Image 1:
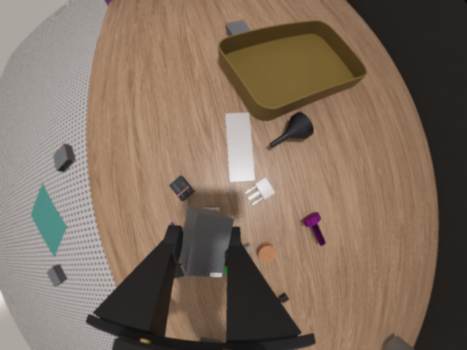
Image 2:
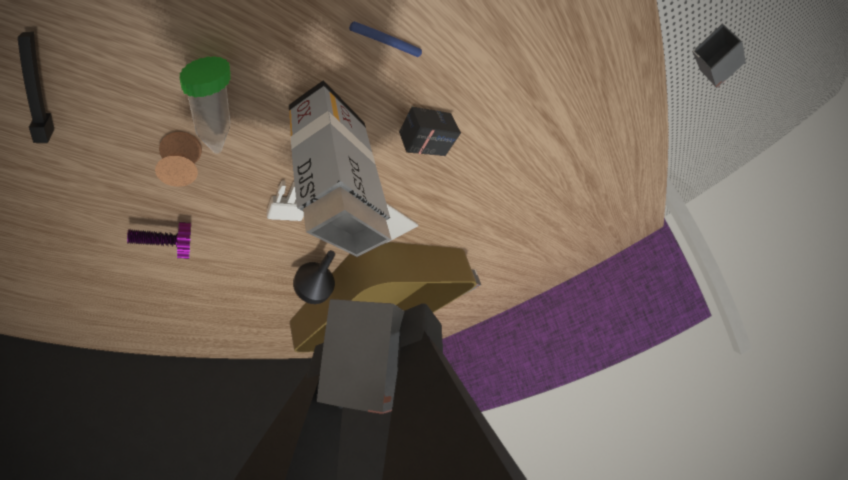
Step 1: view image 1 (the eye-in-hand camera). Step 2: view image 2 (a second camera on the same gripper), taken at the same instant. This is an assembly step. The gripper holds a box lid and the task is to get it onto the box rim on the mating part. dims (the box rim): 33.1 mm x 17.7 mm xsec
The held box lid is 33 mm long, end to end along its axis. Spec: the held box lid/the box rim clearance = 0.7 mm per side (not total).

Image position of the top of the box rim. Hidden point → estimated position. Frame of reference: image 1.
x=204, y=232
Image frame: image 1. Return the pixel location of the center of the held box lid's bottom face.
x=197, y=232
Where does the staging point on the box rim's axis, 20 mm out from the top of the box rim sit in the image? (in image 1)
x=201, y=237
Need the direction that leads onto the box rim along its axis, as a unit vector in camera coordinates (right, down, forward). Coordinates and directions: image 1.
[-0.01, 0.07, 1.00]
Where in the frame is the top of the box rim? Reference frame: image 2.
x=351, y=236
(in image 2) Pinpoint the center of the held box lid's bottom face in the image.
x=380, y=311
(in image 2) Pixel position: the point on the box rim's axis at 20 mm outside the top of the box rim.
x=362, y=284
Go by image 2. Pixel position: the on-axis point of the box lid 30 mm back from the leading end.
x=371, y=394
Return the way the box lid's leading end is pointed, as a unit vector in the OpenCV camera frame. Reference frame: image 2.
[0.09, -0.93, 0.36]
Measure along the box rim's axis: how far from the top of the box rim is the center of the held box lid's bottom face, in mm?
30 mm
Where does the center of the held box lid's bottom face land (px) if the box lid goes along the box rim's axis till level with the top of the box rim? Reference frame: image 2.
x=362, y=239
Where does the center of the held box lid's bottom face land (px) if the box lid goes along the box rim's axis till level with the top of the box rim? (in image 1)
x=203, y=225
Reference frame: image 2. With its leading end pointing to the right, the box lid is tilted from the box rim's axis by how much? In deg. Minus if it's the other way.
21
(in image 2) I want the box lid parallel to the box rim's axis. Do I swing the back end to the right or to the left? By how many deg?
Right, 21°
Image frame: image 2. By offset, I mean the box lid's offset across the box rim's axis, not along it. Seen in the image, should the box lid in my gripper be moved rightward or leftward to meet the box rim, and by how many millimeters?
Leftward, 4 mm
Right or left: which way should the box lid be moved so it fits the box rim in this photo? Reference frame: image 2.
left
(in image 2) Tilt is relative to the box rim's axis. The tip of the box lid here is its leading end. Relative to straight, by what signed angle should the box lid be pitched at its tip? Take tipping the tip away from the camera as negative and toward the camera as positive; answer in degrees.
-7°
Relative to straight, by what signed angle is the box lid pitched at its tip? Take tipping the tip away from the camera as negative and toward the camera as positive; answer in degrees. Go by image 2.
+7°
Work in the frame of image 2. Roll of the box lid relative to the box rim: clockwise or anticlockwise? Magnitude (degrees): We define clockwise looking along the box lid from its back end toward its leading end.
Clockwise, 12°
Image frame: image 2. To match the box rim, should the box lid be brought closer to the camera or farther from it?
Closer
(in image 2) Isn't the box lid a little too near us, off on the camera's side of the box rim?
No
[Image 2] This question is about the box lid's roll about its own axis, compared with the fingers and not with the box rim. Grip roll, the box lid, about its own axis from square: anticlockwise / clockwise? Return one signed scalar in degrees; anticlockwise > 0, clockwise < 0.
-13
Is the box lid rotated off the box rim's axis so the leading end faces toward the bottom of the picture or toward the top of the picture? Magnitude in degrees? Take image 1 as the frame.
Up, 4°
